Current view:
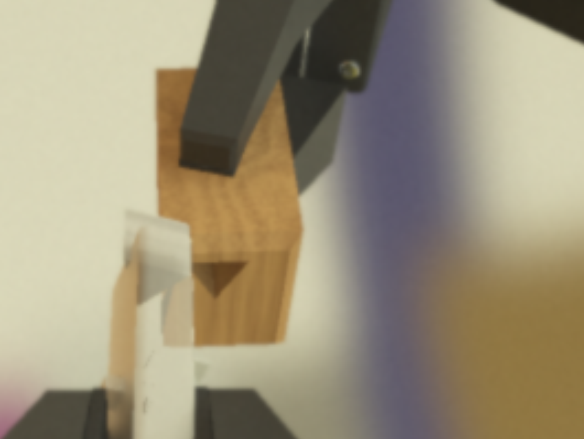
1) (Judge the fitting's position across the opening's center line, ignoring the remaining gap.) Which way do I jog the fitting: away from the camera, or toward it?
away
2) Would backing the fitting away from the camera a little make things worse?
No
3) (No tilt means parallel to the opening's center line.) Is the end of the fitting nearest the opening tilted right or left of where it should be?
right
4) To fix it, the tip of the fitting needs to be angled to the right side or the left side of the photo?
It needs to be angled to the left side.
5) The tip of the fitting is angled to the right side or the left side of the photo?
It is angled to the right side.
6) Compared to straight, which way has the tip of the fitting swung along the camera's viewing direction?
Away from the camera
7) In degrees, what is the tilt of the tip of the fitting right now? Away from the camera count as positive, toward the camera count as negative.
+3°
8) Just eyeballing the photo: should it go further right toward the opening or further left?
It should go further right.
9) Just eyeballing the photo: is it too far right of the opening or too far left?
It's too far left.
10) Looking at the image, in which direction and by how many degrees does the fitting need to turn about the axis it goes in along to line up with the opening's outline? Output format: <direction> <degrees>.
counterclockwise 20
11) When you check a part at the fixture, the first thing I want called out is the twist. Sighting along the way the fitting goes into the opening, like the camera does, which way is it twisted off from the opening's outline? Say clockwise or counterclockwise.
clockwise
